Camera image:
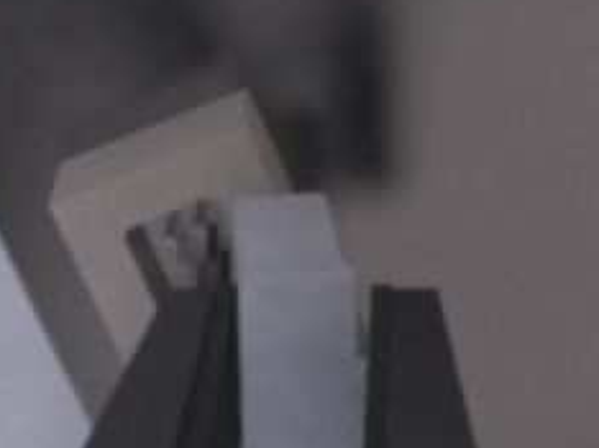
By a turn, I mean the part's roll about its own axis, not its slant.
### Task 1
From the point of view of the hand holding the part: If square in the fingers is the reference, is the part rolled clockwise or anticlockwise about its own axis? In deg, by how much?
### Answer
0°
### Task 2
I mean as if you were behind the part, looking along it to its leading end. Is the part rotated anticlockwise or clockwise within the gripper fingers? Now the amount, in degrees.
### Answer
0°
